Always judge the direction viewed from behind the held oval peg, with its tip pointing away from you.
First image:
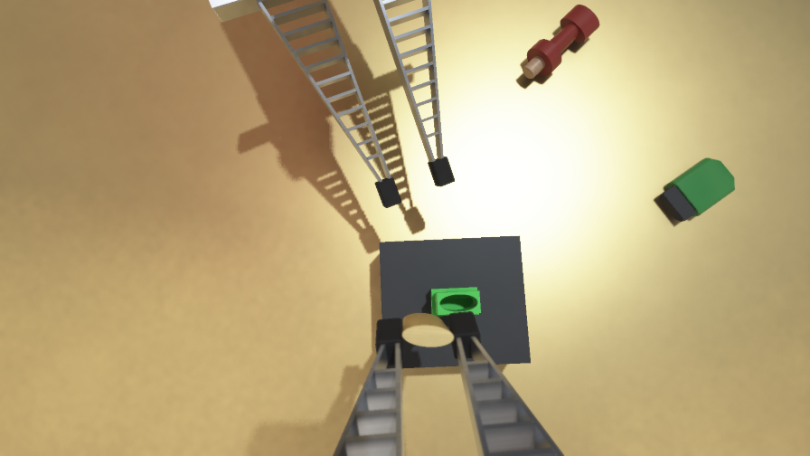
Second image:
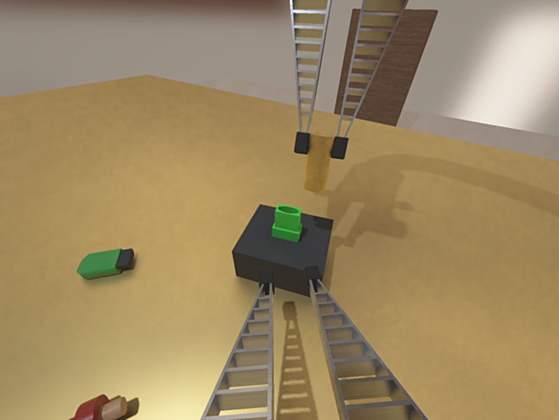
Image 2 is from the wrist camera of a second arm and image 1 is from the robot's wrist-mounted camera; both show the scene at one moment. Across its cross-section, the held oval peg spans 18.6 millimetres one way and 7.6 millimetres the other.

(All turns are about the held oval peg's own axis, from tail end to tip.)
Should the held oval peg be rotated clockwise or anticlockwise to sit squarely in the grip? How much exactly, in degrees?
9° anticlockwise

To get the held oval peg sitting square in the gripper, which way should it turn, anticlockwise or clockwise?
anticlockwise
